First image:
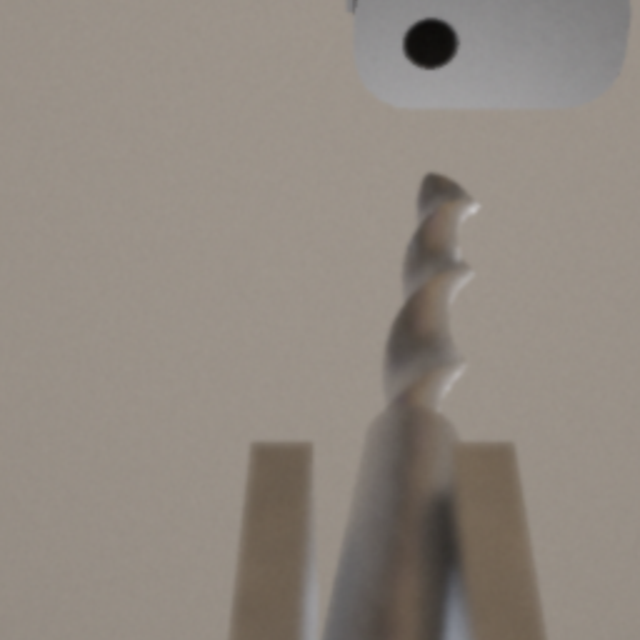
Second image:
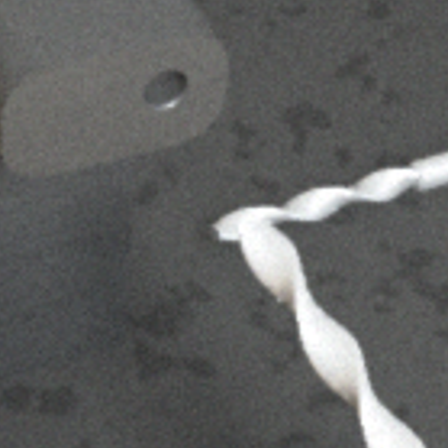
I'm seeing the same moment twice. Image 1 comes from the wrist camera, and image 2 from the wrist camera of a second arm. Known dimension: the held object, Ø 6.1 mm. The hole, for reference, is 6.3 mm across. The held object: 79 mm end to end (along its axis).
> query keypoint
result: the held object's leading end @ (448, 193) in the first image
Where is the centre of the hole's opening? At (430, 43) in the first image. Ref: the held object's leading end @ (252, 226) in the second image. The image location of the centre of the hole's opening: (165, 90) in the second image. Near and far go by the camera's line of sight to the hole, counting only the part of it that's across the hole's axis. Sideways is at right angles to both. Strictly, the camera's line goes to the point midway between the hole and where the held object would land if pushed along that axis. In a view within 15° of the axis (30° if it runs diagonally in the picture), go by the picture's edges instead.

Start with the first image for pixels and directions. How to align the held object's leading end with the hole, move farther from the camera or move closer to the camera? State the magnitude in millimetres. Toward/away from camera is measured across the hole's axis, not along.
2.5 mm closer

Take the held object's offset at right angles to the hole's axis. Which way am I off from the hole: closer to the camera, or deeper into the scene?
Deeper into the scene.

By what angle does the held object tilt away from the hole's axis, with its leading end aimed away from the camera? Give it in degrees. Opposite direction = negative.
11.7
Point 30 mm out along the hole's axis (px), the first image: (447, 172)
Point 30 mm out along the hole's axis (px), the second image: (253, 240)
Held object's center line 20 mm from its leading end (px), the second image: (333, 351)
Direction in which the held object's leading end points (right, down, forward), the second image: [-0.47, -0.75, 0.46]
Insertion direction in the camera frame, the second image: [-0.37, -0.67, 0.65]
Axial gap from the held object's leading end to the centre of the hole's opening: 29.9 mm
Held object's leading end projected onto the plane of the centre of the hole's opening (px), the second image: (165, 77)
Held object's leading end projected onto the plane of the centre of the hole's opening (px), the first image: (432, 62)
